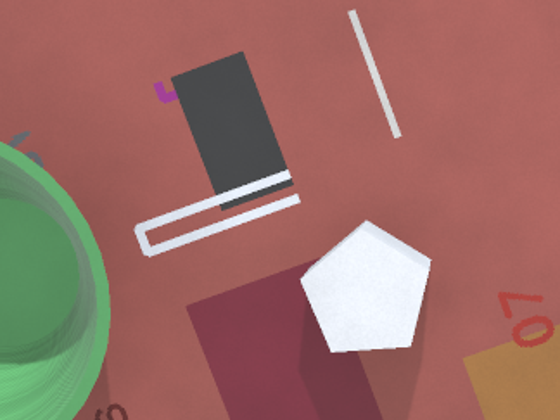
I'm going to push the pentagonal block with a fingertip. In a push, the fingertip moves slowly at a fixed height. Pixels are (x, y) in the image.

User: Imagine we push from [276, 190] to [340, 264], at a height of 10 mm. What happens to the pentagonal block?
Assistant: It slides along with almost no turn.
